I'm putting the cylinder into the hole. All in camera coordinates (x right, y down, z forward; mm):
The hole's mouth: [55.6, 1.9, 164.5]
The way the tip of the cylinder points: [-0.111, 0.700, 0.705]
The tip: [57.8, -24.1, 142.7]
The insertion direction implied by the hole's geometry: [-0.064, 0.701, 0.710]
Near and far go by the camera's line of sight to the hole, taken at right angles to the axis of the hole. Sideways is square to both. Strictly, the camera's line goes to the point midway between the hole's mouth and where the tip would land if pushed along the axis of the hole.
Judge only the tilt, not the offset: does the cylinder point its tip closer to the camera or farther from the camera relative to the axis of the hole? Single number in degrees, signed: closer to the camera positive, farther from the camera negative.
+1
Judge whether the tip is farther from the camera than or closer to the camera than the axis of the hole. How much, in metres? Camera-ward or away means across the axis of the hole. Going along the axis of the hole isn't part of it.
farther, 0.003 m
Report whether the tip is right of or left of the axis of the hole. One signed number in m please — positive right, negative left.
-0.002
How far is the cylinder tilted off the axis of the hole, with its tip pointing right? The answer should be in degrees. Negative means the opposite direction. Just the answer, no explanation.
-2
